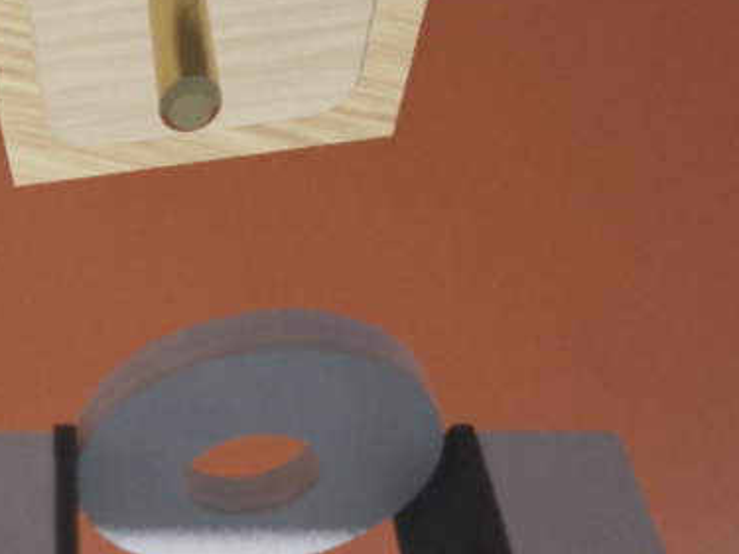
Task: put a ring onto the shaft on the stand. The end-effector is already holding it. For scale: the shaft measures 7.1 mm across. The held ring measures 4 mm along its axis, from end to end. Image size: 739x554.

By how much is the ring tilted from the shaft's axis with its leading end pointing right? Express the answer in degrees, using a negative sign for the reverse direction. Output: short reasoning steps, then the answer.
Leading end at (244, 437)
10 mm back along its center line: (262, 540)
If it were straight, that would be at (259, 547)
The difference has a component of 3.8 px right
At about 13.52 px/mm, that's 3.8 / 13.52 = 0.3 mm
Its rear end leans asin(0.3 / 10) = 2° that way, so its leading end points left
Answer: -2
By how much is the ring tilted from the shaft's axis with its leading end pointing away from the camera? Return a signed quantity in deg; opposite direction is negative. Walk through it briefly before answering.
Leading end at (244, 437)
10 mm back along its center line: (262, 540)
If it were straight, that would be at (259, 547)
The difference has a component of 6.1 px toward the camera
At about 5.36 px/mm, that's 6.1 / 5.36 = 1.1 mm
Its rear end leans asin(1.1 / 10) = 6° that way, so its leading end points away from the camera
Answer: 6
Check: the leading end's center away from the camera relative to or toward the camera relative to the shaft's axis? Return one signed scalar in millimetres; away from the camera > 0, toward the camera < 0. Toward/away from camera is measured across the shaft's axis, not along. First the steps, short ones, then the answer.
Leading end at (244, 437), shaft at (191, 112)
Gap along the axis ≈ 45.2 mm
Pushed straight on, it lands at (195, 83)
Its miss has a component of 27.5 px toward the camera
Scale that way ≈ 8.03 px/mm
Offset = 27.5 / 8.03 = 3.4 mm
Answer: -3.4
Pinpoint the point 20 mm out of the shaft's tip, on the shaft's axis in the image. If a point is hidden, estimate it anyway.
(208, 244)
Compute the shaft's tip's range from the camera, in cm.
10.3 cm
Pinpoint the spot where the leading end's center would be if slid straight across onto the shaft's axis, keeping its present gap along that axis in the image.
(236, 459)
